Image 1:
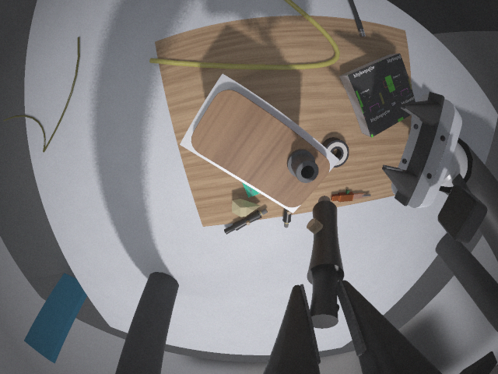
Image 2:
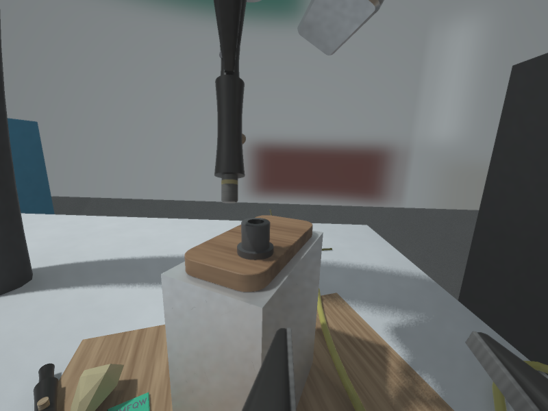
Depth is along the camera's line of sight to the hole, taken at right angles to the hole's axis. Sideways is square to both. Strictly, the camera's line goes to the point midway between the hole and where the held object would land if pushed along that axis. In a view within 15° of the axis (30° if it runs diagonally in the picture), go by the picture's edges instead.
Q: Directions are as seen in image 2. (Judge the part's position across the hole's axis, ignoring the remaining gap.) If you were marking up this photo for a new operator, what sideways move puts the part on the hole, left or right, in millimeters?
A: Right, 11.6 mm
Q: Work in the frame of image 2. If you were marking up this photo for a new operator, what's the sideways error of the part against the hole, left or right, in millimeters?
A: Left, 11.6 mm
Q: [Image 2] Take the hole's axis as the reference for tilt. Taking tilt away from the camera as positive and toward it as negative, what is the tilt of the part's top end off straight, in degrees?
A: +18°
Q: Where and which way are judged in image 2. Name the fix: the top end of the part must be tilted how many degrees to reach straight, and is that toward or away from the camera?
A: 18 degrees toward the camera
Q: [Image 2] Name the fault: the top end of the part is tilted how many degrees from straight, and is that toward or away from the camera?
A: 18 degrees away from the camera
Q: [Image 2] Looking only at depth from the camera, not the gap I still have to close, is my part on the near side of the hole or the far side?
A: It's on the near side.
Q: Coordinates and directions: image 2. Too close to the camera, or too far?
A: Too close.
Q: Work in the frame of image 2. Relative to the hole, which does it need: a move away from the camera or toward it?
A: away
